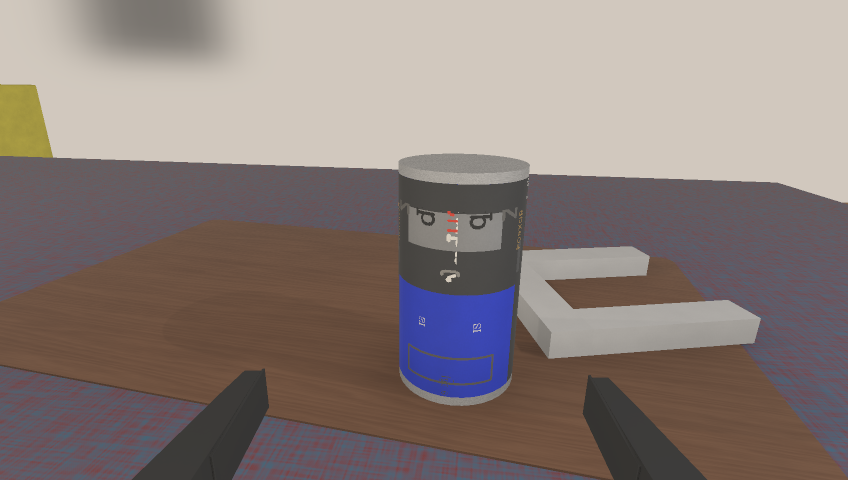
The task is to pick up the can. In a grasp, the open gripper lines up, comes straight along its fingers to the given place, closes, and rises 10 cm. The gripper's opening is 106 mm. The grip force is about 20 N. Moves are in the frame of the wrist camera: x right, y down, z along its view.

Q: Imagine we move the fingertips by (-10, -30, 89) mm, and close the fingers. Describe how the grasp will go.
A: A finger hits the can on the way in.

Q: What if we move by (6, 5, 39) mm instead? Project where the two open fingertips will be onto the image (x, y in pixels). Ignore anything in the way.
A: (314, 368) and (566, 373)

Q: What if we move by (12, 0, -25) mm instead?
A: (279, 417) and (660, 425)
